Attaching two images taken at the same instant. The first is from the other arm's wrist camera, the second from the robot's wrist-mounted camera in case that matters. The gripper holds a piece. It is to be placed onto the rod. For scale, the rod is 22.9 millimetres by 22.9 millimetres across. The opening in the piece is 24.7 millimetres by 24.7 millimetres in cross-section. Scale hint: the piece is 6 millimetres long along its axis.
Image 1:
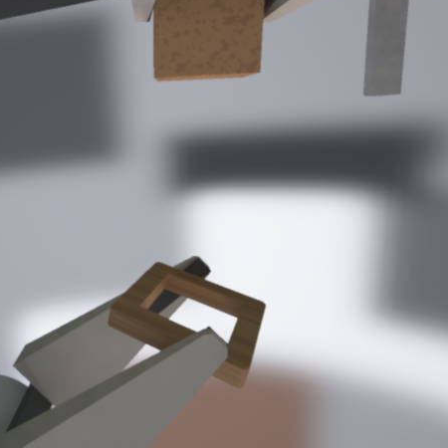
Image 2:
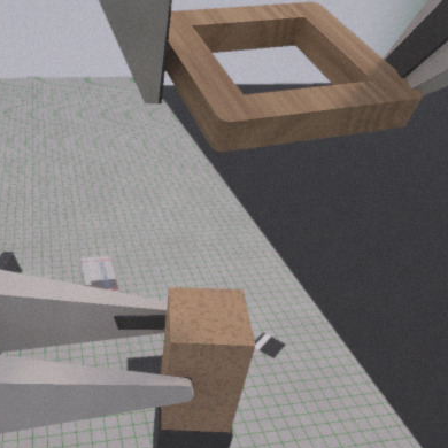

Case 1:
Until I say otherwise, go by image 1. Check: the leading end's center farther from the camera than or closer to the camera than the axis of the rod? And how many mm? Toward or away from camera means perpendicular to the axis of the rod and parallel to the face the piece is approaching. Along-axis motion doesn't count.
farther, 3 mm

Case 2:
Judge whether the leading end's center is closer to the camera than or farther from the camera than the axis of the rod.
farther

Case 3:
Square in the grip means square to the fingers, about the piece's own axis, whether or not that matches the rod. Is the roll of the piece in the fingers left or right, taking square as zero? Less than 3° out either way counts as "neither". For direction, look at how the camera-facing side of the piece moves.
left

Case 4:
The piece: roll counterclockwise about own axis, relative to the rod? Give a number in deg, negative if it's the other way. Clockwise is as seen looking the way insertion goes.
18

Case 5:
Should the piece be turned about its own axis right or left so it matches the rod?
right

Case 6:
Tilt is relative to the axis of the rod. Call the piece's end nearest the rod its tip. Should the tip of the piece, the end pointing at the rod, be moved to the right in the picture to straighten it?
No

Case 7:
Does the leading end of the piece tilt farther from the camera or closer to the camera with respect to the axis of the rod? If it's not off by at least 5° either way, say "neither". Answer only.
neither

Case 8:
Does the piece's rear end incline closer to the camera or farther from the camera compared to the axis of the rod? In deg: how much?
farther, 2°

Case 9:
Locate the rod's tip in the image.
(202, 77)

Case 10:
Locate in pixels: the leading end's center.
(193, 304)

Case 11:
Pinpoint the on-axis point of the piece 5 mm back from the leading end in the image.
(189, 318)

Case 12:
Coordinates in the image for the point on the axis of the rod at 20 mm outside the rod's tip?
(200, 157)

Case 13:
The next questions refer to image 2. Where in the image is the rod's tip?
(209, 314)

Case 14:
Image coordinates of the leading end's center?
(268, 81)

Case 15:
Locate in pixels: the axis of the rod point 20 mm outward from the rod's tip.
(219, 259)

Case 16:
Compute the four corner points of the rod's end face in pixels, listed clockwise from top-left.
(168, 286), (243, 289), (255, 345), (170, 342)

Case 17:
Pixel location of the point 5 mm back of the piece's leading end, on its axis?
(276, 55)

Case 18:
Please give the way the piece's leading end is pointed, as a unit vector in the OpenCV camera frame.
[-0.05, 0.59, 0.80]

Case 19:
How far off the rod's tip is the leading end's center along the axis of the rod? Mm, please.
64 mm

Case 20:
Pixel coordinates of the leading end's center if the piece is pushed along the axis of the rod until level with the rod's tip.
(220, 316)

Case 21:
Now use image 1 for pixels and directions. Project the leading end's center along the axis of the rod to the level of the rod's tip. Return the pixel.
(198, 78)
